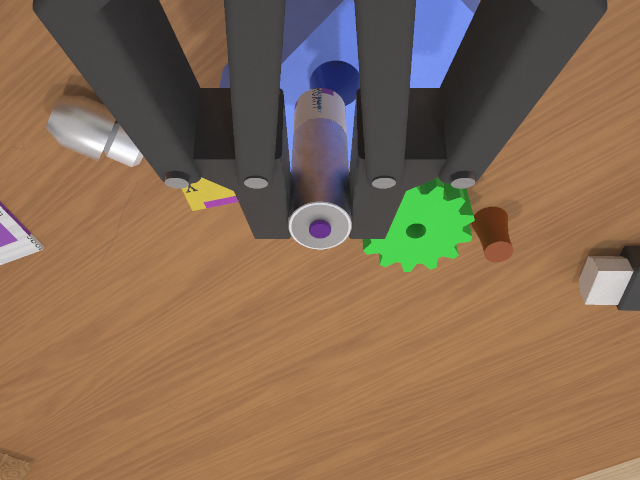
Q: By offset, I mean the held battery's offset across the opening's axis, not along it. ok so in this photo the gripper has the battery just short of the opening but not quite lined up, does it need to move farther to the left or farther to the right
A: farther to the right

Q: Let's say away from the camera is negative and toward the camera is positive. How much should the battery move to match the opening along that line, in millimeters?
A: +1.1 mm

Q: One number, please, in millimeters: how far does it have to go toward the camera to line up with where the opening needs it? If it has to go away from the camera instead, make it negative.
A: +1.1 mm

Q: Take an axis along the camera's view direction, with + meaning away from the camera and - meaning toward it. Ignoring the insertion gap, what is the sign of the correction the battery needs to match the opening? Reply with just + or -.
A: -
